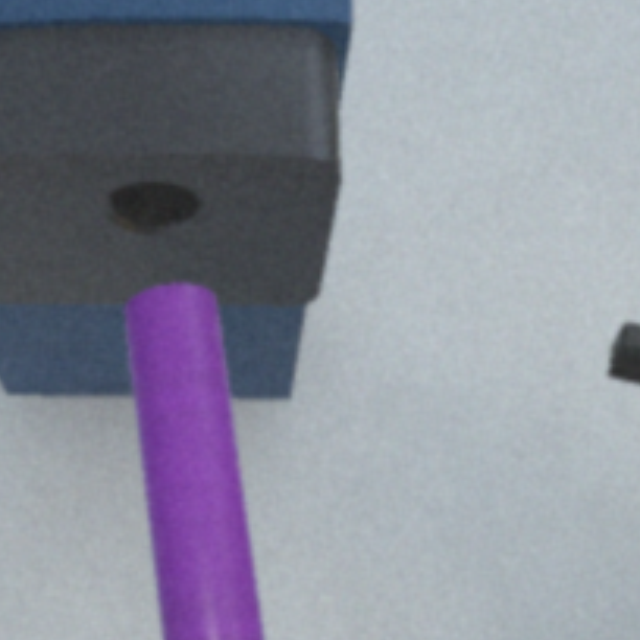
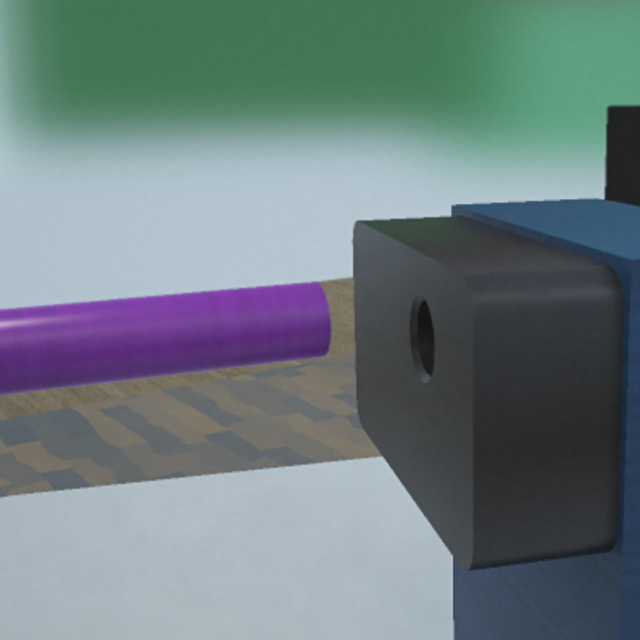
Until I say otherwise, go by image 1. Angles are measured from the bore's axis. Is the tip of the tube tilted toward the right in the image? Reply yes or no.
no
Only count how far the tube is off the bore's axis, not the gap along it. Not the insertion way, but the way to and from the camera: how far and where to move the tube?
5.4 mm farther from the camera
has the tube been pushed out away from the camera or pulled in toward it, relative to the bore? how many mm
pulled in toward the camera, 5.4 mm
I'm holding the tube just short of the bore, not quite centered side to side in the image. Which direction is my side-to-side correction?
Leftward.
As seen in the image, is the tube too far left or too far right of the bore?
Too far right
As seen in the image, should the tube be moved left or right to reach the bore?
Left
